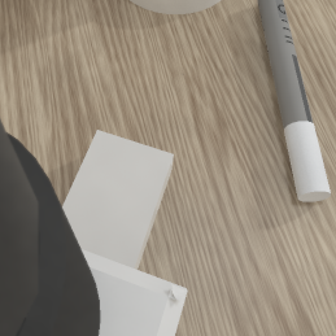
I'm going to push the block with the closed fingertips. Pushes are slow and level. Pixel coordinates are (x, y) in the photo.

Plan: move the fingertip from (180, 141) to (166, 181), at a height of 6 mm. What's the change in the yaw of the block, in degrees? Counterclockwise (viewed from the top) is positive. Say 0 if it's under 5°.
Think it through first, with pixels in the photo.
In the photo, it goes mostly down.
The center of mass is at (112, 207).
The push's line passes right of the center of mass.
Pushing down, right of the center of mass, turns it clockwise.
Answer: -9
